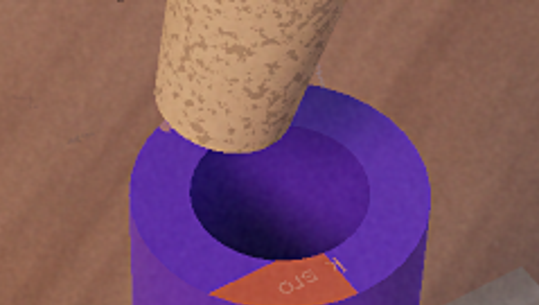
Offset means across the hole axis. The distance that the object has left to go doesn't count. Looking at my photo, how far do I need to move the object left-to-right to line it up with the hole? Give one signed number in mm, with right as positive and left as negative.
+5.3 mm
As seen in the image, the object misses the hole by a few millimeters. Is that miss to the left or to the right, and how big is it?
To the left, 5.3 mm
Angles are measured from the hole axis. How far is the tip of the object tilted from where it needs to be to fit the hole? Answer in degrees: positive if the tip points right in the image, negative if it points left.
-11°
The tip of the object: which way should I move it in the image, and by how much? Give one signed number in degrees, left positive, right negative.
-11°
